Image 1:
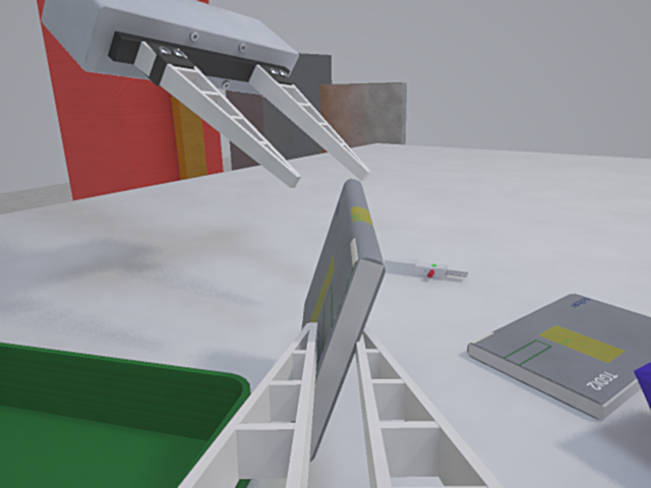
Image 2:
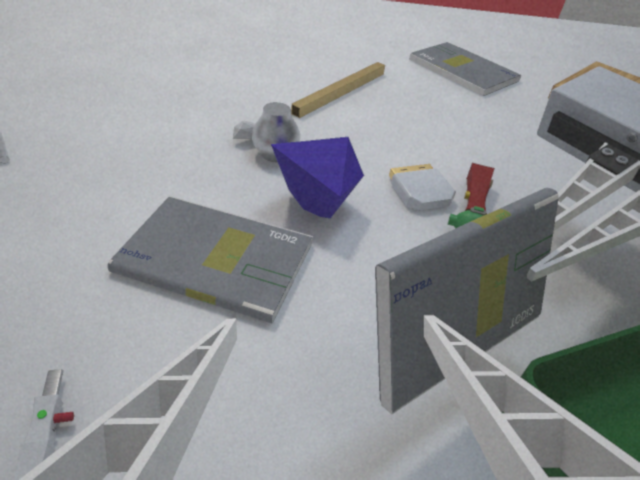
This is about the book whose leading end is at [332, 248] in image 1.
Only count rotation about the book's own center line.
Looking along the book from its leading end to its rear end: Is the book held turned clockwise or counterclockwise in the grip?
counterclockwise

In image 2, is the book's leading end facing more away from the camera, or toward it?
toward

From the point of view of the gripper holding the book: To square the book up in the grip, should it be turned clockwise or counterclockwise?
counterclockwise
